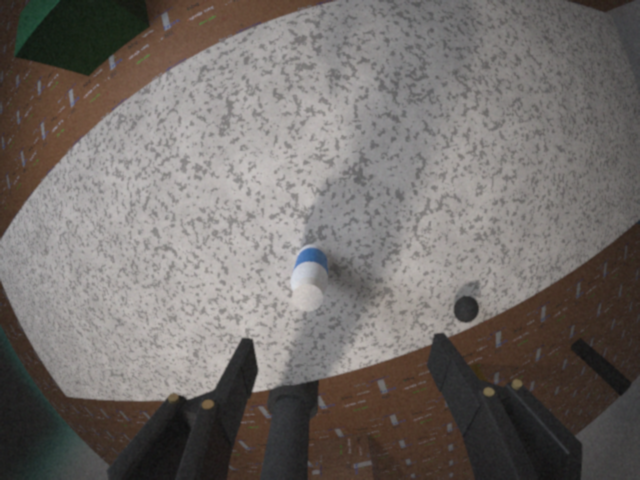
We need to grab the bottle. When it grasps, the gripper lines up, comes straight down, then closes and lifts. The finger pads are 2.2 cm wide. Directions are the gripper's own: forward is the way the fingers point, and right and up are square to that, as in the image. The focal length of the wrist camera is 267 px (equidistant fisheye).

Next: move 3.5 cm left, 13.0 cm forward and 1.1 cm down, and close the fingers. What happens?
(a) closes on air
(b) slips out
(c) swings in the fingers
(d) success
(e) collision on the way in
d
